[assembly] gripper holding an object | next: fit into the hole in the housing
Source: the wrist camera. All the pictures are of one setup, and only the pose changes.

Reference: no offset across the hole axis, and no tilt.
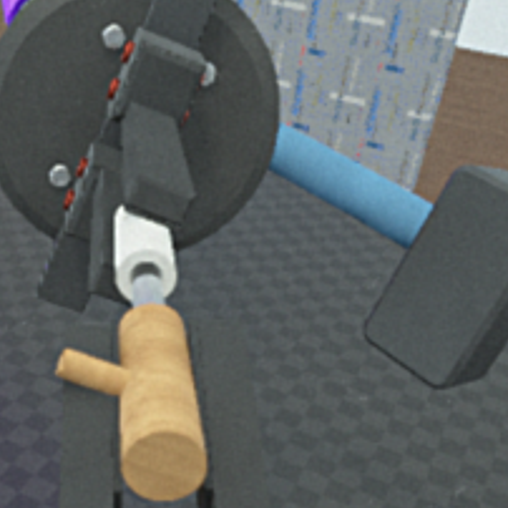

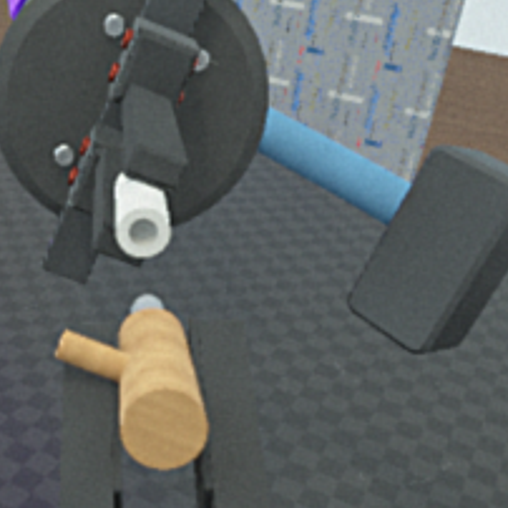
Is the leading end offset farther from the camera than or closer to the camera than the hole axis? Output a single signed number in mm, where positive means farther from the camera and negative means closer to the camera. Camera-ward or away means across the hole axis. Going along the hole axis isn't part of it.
+3.3
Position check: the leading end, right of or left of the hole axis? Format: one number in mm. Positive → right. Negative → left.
-0.5
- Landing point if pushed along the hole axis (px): [142, 252]
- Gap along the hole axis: 21.0 mm

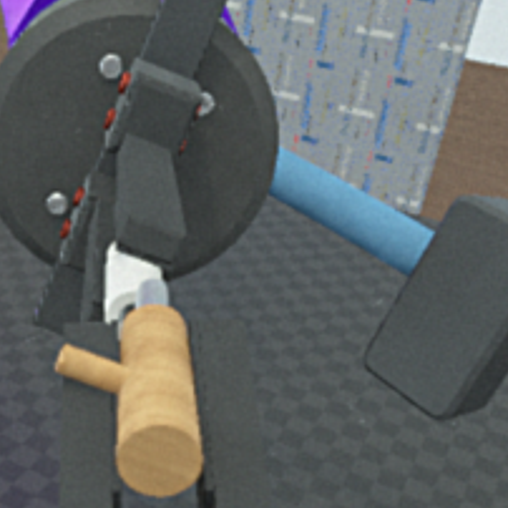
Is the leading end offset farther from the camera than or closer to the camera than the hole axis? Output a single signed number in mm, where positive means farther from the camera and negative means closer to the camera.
-4.2
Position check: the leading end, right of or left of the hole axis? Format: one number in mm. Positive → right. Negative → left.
+2.5
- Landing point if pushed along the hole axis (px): [151, 289]
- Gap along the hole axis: 0.2 mm

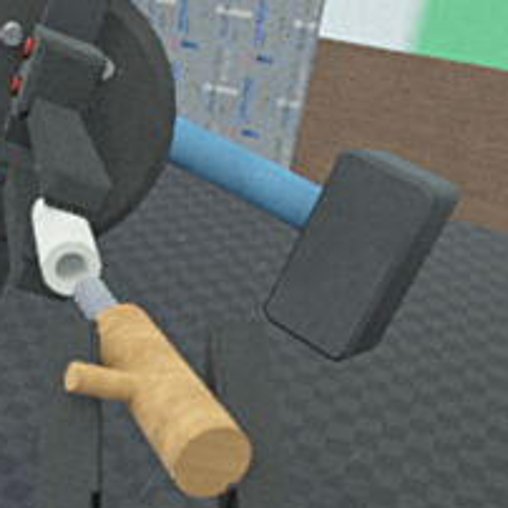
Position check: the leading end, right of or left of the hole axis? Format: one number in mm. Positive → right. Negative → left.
+1.3
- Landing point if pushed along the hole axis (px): [80, 266]
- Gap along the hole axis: 7.6 mm

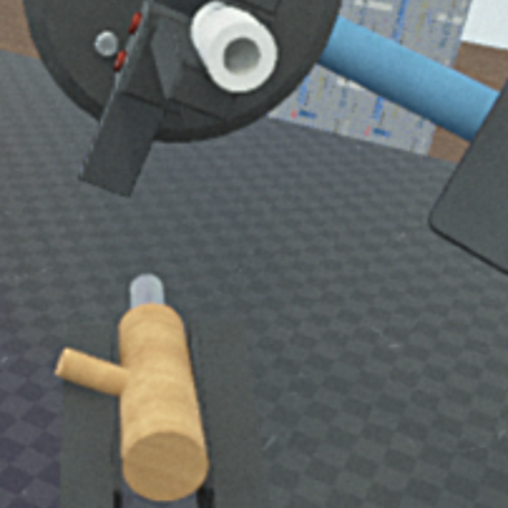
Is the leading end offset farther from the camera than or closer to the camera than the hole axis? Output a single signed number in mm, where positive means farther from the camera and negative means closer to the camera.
+25.5
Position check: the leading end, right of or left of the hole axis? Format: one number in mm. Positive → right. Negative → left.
-19.9
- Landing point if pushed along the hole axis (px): [145, 281]
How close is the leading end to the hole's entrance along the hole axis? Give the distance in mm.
Hard to tell from nearly end-on: roughly 0 to 5 mm. A look from the side would settle it.

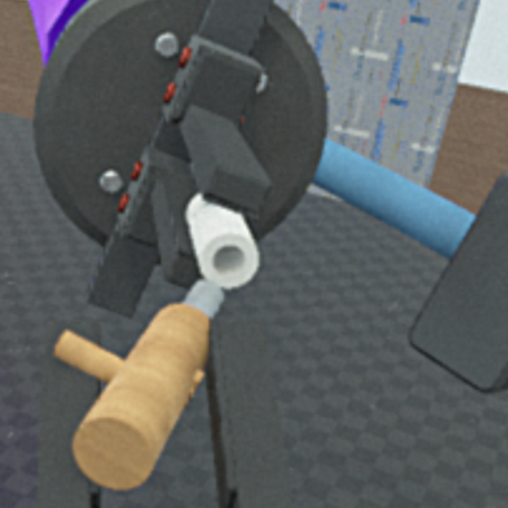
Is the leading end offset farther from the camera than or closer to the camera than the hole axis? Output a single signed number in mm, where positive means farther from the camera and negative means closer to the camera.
+0.4
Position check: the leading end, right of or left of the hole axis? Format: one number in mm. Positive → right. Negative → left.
-4.0
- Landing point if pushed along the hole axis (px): [203, 271]
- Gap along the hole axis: 8.0 mm
